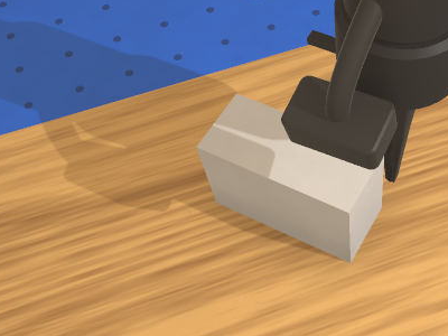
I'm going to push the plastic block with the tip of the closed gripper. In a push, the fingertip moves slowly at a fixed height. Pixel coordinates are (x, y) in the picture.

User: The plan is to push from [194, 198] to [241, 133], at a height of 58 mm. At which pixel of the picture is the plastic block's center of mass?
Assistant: [294, 179]

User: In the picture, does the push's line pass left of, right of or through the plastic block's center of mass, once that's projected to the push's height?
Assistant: Left of it

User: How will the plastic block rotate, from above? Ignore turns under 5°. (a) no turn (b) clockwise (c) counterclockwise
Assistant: b
